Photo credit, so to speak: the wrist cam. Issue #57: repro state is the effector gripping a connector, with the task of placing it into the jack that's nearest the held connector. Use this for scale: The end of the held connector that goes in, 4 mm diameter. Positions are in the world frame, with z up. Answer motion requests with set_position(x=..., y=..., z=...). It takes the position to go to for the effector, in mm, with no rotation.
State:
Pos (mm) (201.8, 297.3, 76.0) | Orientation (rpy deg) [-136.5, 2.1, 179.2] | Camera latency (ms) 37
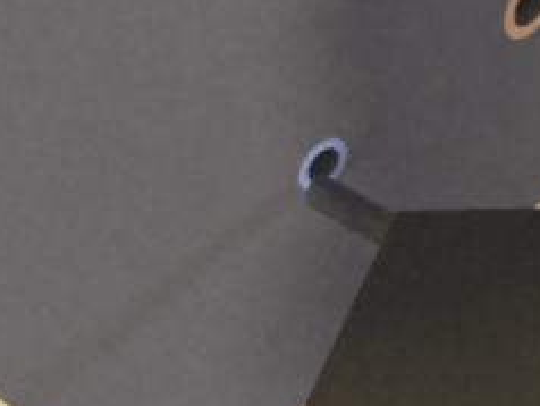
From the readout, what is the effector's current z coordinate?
76.0
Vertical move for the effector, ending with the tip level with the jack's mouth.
set_position(x=201.8, y=297.3, z=74.4)
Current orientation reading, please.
[-136.5, 2.1, 179.2]
